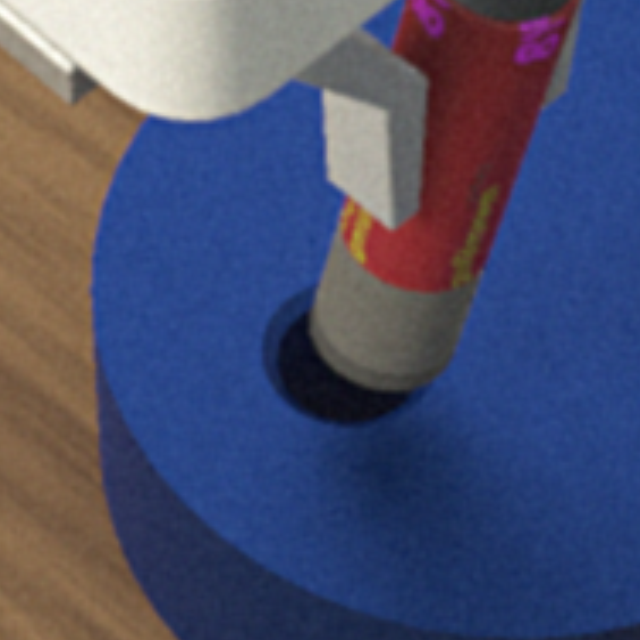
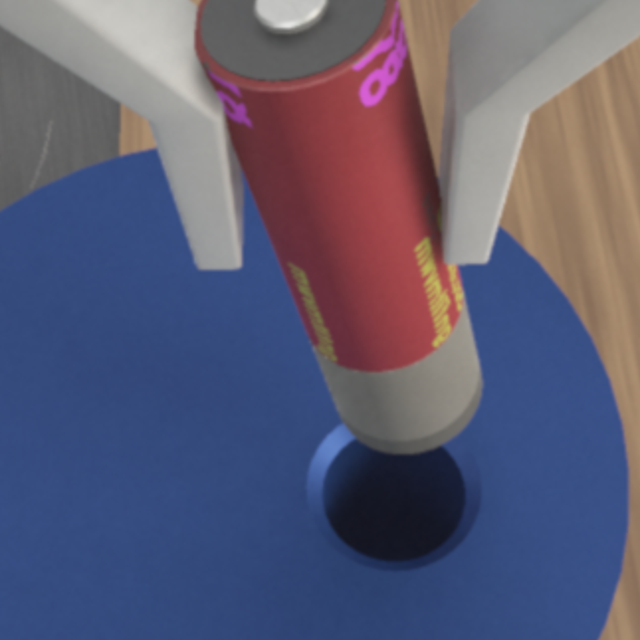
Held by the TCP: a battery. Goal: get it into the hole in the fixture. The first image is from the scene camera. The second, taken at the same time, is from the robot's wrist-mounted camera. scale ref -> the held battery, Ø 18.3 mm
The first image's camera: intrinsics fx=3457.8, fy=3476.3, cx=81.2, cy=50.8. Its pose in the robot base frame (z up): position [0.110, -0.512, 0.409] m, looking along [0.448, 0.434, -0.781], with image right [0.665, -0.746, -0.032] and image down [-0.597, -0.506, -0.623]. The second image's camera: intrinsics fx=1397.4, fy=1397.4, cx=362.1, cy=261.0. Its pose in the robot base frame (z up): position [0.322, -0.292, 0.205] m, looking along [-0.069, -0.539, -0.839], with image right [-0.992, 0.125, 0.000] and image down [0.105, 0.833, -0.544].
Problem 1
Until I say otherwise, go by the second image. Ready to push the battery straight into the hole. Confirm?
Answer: Not yet. Tilt the battery's top 11 degrees right and 3 degrees to the near side, pivoting on its tip. Move the battery 1.2 mm left and 7.1 mm to the near side. Then guide it straight in.
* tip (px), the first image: (382, 333)
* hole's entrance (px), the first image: (349, 352)
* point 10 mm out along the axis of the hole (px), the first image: (352, 307)
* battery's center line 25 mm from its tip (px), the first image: (425, 202)
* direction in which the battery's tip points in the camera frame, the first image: [-0.14, 0.68, 0.72]
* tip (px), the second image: (409, 389)
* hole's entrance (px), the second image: (394, 487)
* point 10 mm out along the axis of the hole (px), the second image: (395, 453)
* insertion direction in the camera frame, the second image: [0.00, 0.54, 0.84]
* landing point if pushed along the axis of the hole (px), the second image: (406, 438)
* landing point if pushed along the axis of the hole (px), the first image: (378, 393)
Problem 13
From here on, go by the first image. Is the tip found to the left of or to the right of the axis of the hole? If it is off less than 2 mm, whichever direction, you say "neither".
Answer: right
